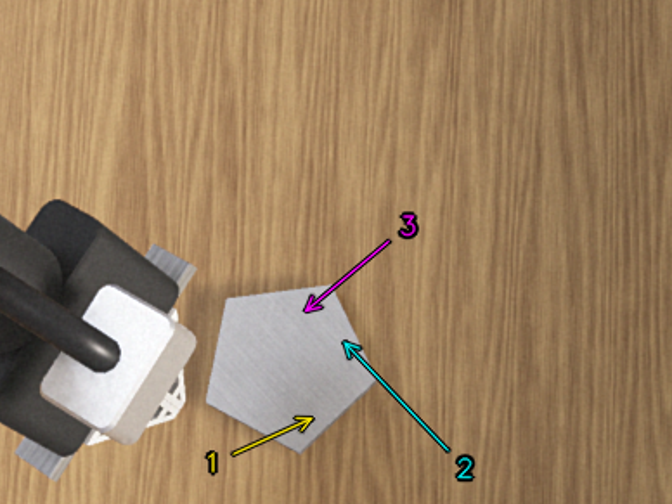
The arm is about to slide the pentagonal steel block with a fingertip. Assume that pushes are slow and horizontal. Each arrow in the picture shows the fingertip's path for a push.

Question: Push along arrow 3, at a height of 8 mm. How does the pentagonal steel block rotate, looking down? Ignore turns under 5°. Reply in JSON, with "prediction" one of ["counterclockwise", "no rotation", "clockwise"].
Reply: {"prediction": "counterclockwise"}
